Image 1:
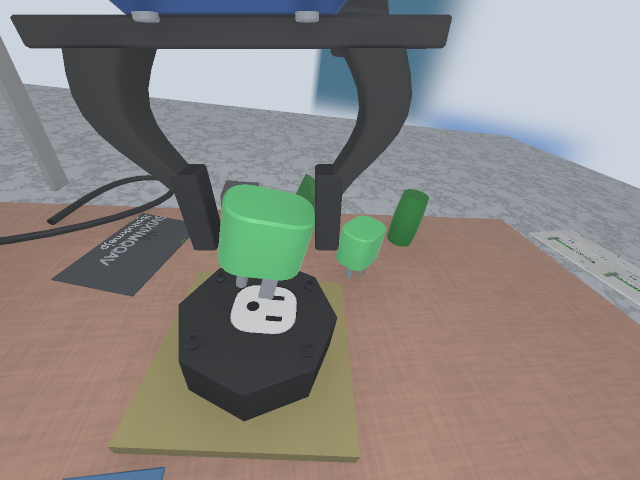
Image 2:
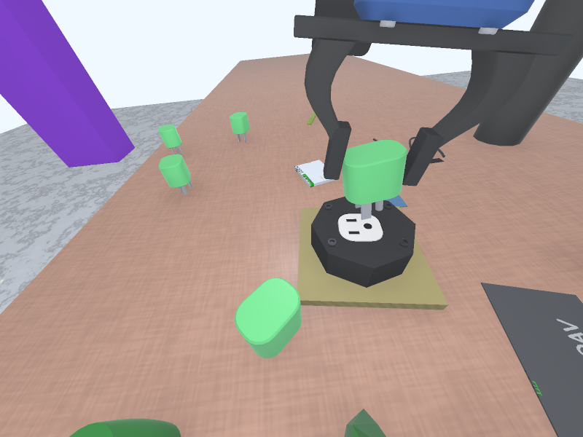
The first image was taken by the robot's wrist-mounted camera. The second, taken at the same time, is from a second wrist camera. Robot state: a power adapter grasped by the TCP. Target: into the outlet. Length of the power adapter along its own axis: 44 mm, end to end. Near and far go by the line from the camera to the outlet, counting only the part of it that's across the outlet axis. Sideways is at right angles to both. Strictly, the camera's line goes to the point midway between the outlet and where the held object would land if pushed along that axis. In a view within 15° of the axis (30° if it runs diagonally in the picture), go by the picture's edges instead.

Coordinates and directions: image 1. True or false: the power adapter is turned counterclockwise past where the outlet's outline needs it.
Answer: True

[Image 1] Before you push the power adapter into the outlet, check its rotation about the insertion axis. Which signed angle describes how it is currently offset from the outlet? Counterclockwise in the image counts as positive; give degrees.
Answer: +7.9°

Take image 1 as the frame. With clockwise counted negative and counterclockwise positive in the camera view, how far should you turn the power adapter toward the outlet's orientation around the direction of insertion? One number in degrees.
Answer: -7.9°

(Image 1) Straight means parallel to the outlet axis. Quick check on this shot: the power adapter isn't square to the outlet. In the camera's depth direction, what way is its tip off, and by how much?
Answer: Away from the camera, 2.2°

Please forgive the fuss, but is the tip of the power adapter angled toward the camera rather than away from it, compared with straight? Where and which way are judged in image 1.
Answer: No

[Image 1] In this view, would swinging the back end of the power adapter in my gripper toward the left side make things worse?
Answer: No

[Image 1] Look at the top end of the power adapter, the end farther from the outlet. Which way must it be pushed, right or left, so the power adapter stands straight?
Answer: Left

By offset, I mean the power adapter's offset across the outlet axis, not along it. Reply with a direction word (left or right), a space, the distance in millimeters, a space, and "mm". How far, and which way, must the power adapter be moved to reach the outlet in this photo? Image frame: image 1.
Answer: right 4.9 mm

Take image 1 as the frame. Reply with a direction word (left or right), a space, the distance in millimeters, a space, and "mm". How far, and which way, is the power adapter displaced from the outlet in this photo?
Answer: left 4.9 mm
